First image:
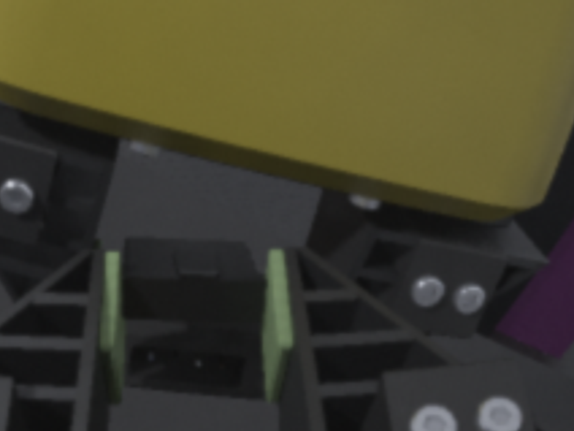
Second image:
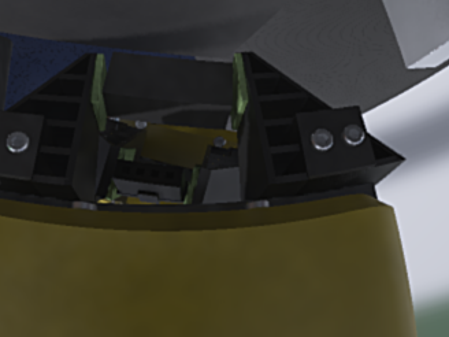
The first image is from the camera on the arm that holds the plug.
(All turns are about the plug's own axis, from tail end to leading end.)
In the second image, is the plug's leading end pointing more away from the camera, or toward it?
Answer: toward
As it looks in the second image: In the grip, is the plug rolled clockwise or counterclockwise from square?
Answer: counterclockwise
